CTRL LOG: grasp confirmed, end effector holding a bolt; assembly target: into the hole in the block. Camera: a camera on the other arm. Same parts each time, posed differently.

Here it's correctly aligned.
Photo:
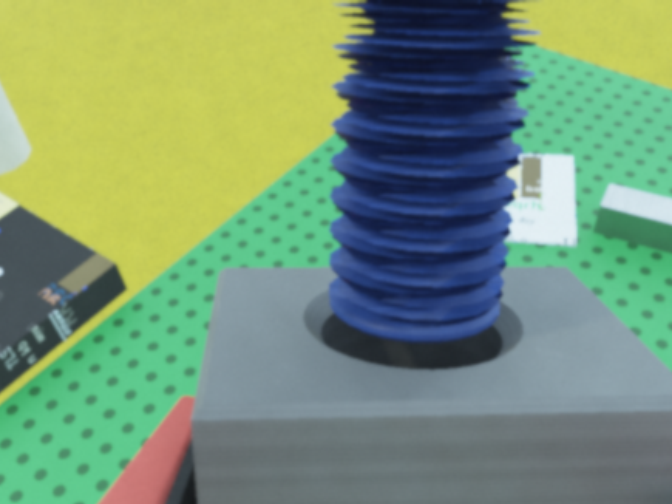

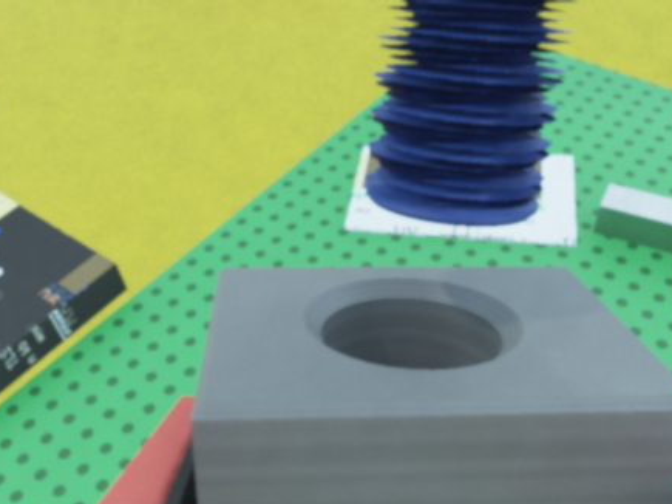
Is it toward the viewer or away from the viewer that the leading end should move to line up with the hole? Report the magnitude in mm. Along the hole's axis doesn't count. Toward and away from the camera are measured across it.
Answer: 4.6 mm toward
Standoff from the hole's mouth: 12.2 mm

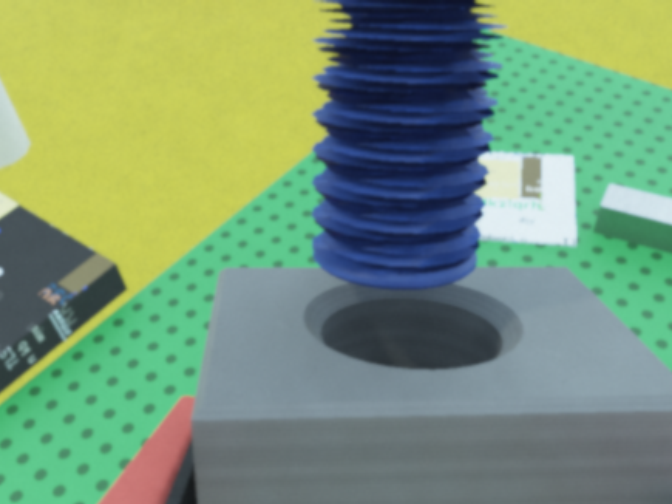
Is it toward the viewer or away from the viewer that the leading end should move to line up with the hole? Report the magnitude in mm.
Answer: 4.8 mm toward
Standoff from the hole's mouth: 5.0 mm

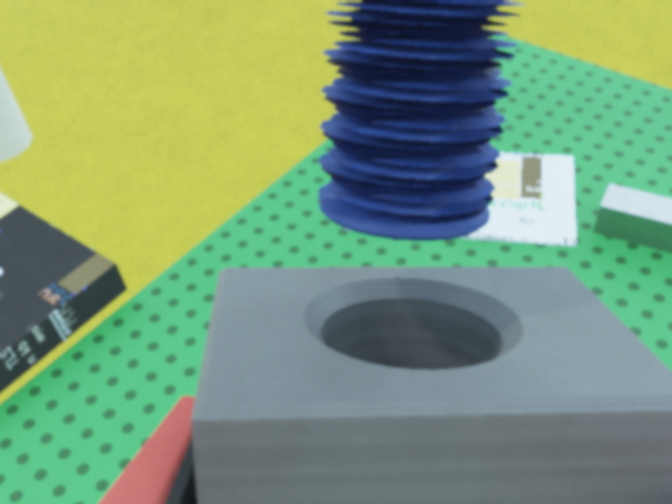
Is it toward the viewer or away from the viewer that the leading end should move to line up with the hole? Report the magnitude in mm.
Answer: 4.0 mm toward
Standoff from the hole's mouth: 10.9 mm

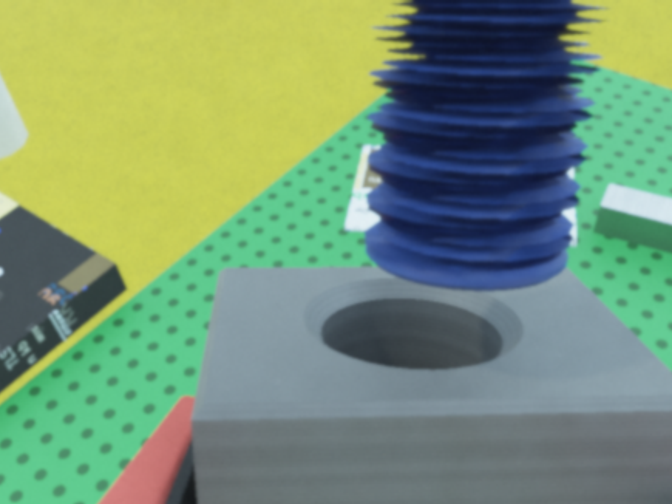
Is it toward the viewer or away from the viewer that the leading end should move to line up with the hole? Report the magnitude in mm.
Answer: 8.6 mm away
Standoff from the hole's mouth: 10.6 mm

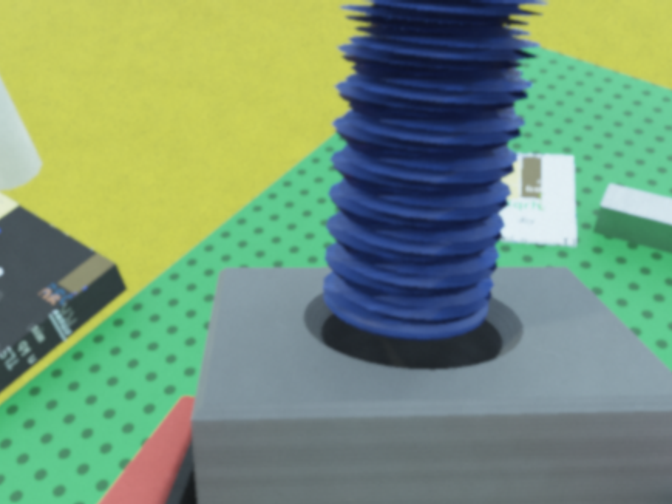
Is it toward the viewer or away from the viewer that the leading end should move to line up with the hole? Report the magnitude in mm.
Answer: 2.2 mm toward
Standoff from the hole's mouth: 0.6 mm

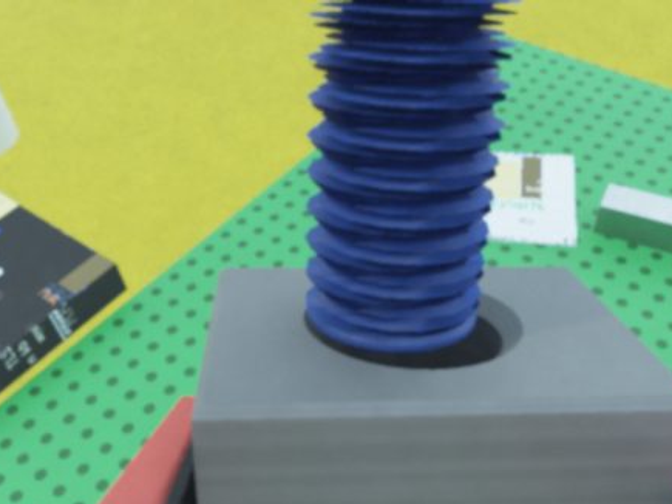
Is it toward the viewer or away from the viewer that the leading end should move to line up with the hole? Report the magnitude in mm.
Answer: 0.7 mm away
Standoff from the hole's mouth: 0.4 mm
